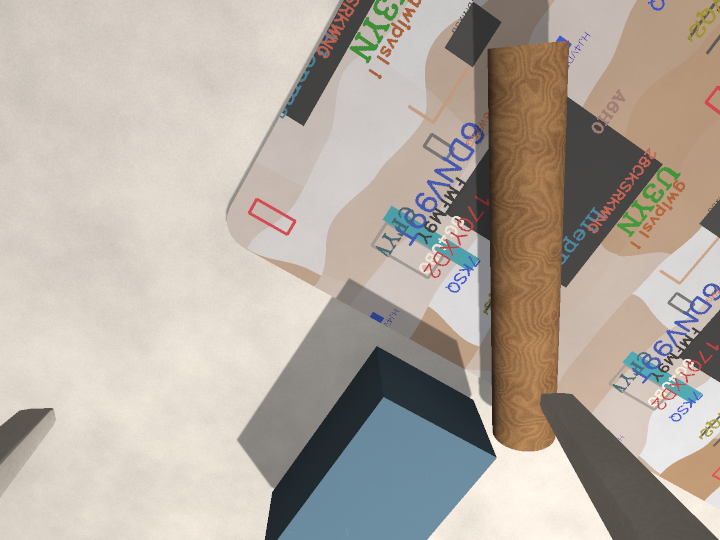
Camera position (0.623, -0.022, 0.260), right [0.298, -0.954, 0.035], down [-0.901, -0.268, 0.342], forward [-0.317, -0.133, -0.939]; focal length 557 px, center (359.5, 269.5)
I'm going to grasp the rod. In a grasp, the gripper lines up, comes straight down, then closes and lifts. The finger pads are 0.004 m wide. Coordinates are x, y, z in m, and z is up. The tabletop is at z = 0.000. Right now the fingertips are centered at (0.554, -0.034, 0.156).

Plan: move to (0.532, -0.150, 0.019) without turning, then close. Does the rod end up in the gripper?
Yes.

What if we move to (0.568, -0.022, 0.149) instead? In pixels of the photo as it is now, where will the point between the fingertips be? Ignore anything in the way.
(268, 323)

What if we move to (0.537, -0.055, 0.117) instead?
(364, 394)

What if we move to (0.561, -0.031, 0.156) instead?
(294, 377)

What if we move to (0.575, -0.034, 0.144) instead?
(329, 296)
